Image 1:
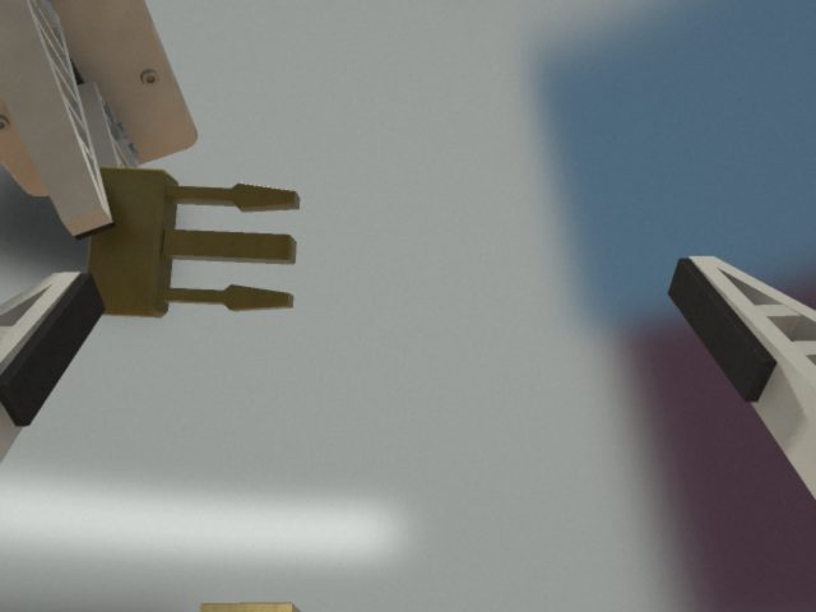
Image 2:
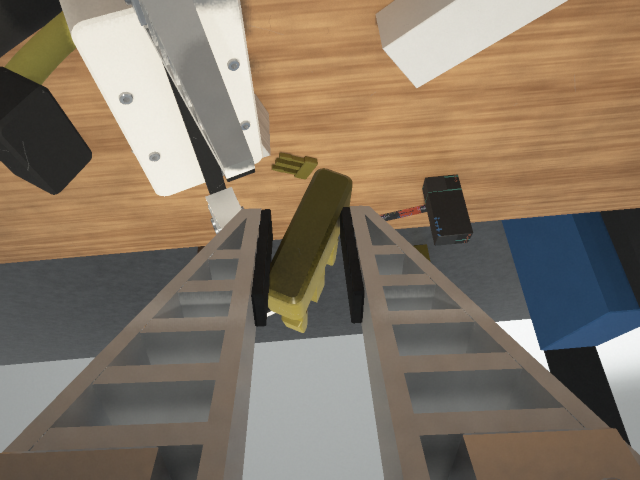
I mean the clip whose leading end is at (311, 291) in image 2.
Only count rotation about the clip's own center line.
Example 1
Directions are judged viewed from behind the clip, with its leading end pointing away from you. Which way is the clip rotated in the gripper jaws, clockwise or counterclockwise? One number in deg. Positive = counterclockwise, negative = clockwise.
-24
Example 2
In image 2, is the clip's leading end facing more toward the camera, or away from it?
Away
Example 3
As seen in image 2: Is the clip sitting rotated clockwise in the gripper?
Yes
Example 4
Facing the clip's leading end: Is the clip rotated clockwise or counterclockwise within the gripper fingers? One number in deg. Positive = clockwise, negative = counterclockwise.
-24
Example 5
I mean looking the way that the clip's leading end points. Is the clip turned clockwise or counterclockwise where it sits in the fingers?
Clockwise
